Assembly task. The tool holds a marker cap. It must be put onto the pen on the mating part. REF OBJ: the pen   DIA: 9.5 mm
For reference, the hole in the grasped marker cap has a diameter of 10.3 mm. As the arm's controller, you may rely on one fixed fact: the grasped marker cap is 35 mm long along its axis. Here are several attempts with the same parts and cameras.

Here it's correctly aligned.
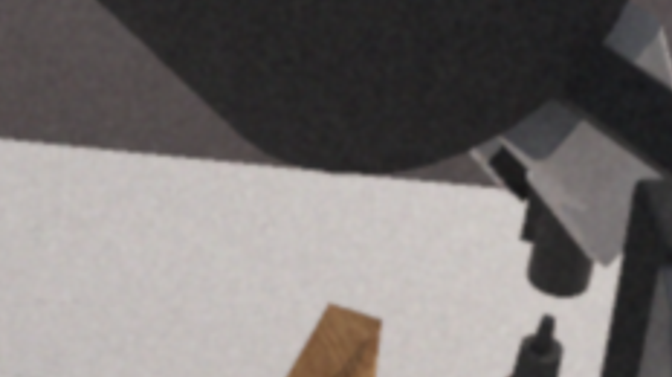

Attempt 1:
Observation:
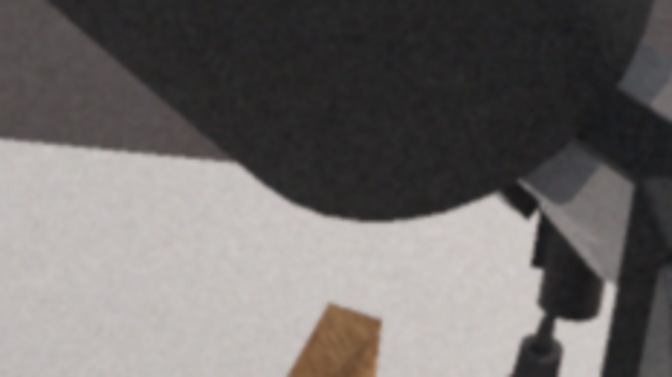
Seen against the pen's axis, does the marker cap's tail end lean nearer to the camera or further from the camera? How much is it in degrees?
further, 13°
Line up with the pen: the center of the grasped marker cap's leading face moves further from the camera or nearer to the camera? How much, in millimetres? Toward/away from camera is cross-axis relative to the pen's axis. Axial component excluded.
further, 1.7 mm
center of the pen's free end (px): [548, 318]

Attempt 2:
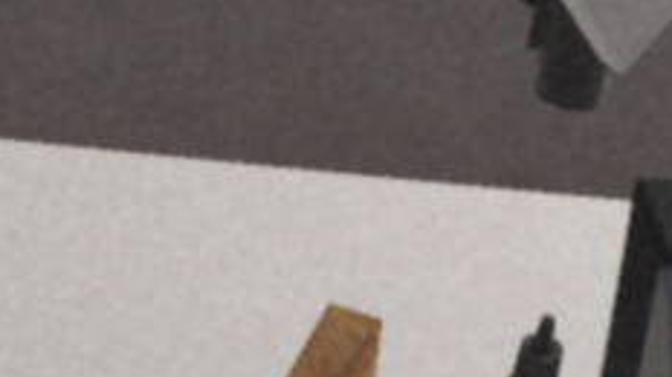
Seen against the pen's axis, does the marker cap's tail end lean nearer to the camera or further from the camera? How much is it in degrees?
nearer, 2°
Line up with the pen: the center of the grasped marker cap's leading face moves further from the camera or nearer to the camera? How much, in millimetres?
further, 1.3 mm
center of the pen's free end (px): [548, 318]
